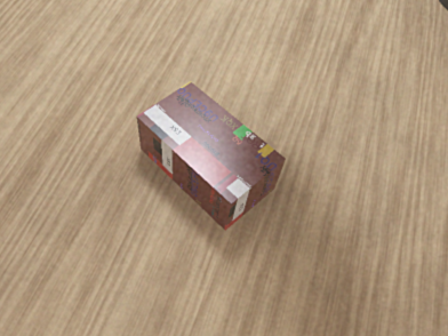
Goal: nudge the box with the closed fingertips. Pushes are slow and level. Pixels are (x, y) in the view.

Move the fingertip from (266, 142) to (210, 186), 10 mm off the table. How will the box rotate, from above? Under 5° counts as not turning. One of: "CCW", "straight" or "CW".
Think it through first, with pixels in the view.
In the view, it goes mostly left.
The center of mass is at (207, 153). Projected to the push's height, it's at (206, 162).
The push's line passes below the center of mass.
Pushing left, below the center of mass, turns it clockwise.
Answer: CW
